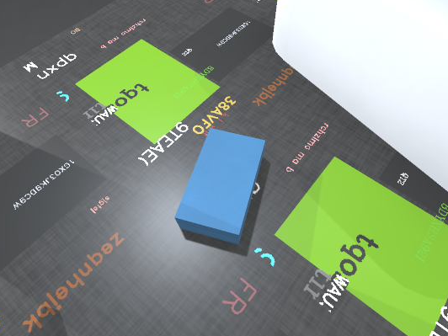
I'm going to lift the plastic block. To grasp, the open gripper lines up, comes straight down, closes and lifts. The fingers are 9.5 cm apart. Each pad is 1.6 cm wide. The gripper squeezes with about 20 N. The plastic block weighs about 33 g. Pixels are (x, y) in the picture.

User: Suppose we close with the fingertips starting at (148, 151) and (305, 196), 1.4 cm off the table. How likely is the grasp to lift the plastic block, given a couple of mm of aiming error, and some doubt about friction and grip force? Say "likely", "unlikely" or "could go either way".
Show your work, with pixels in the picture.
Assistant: Way in: clear.
The fingers overlap it by 0.3 cm from their tips.
Width at the pads: 3.4 cm
Once gripped, the pads press on it head-on.
Weight: about 33 g
Center of mass: (223, 183), 0.4 cm horizontally from the middle of where it's gripped
The pads can hold that.
Answer: likely
